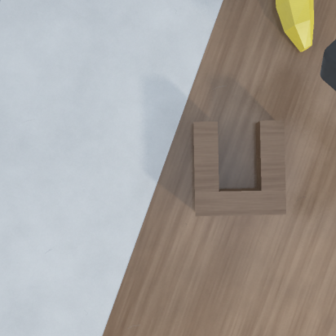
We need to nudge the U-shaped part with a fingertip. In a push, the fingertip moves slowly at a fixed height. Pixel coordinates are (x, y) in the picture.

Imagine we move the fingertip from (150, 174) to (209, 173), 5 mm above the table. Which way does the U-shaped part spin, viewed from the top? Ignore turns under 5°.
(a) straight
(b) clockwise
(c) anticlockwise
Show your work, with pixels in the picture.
In the picture, it goes mostly right.
The center of mass is at (238, 173).
The push's line passes through the center of mass.
Pushing right, through the center of mass, slides it with almost no turn.
Answer: a
